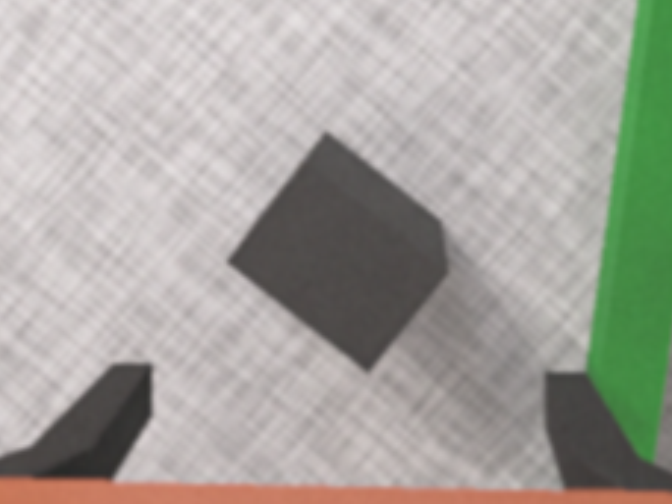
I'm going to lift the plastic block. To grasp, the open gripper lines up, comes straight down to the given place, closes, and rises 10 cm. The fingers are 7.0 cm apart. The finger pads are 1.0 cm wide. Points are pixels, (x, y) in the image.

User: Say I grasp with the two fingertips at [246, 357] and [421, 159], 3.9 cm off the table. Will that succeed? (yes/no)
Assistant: yes
